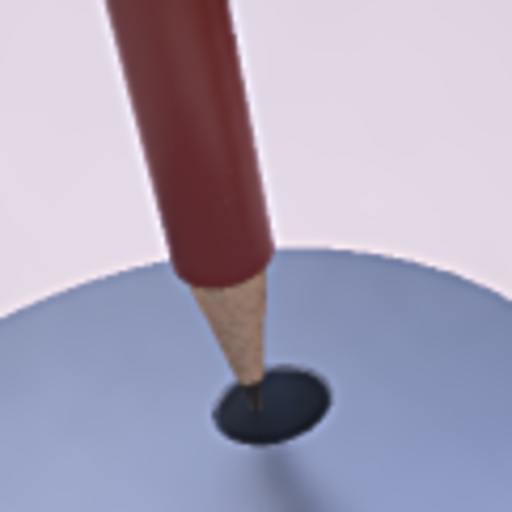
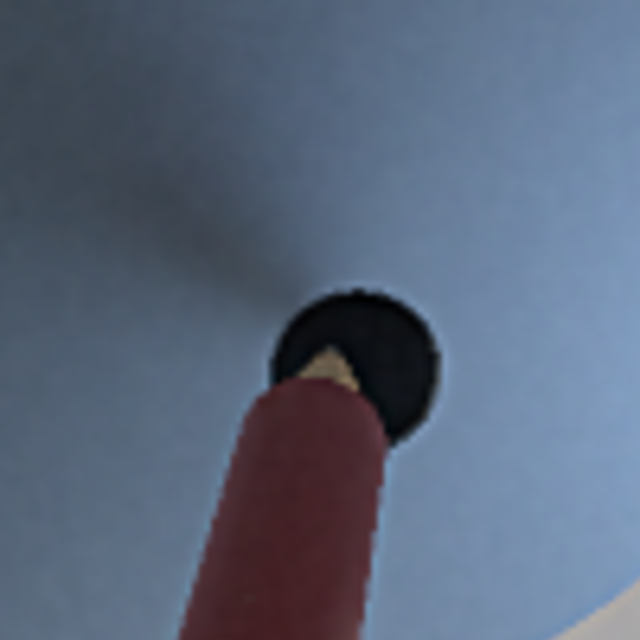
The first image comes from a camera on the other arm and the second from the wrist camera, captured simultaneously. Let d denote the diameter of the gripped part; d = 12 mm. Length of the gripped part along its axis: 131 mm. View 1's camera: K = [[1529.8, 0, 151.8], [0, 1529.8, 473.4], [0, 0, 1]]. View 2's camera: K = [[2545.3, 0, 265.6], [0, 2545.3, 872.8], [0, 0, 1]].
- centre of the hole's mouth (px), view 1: (272, 404)
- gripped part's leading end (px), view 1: (257, 409)
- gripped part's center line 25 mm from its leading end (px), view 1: (224, 262)
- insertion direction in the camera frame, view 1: [0.24, 0.72, 0.65]
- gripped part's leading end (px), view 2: (333, 351)
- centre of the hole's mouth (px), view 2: (355, 374)
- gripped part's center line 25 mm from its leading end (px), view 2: (313, 442)
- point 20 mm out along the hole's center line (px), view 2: (373, 451)
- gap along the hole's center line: 2.3 mm
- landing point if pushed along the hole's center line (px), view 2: (331, 343)
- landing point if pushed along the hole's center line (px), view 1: (260, 423)
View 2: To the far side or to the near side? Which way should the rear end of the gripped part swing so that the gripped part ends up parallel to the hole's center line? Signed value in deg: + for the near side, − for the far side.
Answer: -2.6
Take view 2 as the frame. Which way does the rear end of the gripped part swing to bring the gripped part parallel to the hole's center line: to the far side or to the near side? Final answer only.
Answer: far side
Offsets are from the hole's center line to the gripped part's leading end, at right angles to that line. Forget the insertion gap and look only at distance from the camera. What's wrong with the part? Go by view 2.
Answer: Too close to the camera.
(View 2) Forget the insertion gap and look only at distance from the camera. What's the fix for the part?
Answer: Move it away from the camera.
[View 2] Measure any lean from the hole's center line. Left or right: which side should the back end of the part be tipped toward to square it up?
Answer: Right
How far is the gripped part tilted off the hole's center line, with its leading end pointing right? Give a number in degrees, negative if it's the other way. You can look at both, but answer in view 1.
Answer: -1.7
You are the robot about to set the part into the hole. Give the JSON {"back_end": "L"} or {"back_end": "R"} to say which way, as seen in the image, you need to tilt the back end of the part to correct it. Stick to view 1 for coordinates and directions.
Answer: {"back_end": "L"}
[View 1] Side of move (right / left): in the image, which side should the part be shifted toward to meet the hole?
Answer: Right
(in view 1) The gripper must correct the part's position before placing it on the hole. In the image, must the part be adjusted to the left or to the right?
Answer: To the right
